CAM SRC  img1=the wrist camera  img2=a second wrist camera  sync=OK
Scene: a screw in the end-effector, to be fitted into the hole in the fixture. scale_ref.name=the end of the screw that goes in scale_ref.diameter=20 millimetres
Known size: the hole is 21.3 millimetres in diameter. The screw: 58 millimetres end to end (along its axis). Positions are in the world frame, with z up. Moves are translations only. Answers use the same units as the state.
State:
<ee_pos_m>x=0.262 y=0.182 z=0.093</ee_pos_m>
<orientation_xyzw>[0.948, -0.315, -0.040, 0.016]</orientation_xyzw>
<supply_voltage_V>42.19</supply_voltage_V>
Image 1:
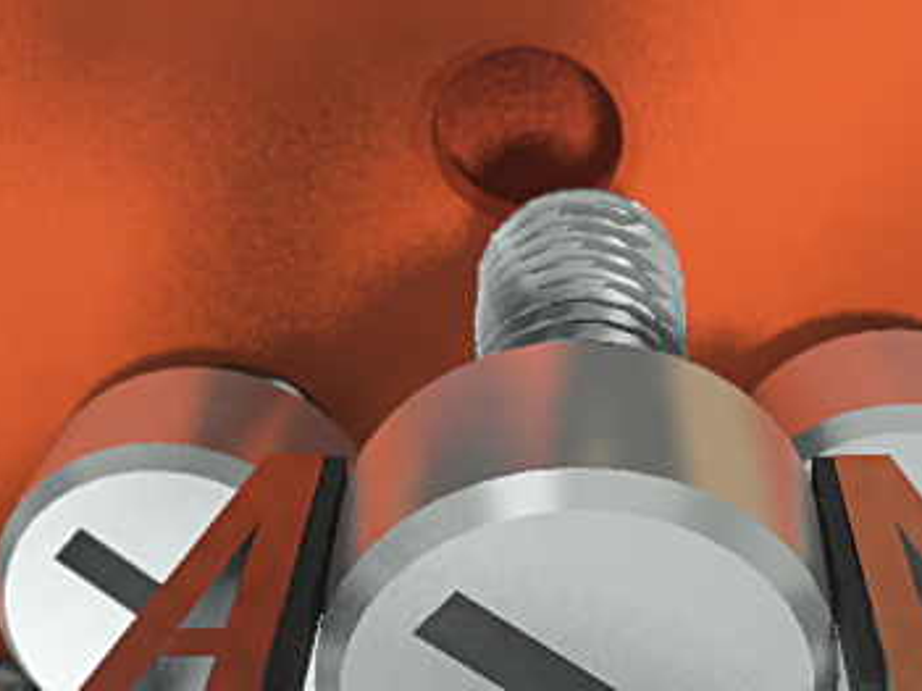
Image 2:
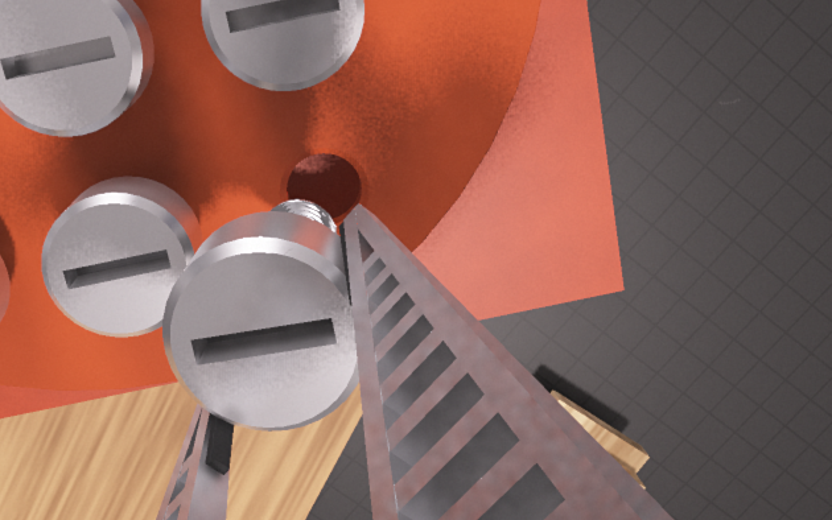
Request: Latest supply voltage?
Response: 42.19 V
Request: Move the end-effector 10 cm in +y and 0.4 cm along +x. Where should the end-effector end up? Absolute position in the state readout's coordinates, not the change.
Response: x=0.266 y=0.282 z=0.093
